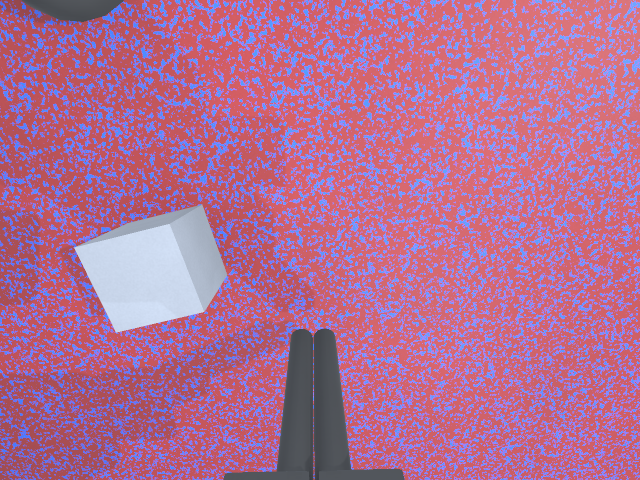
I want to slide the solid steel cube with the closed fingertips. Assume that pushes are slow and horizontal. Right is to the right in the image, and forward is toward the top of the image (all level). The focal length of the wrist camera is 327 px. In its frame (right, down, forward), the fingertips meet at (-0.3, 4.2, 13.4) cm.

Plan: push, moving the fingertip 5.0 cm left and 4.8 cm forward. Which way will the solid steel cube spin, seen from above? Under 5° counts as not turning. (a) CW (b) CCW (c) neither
b

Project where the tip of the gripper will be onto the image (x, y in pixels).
(173, 229)

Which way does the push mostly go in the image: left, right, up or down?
left
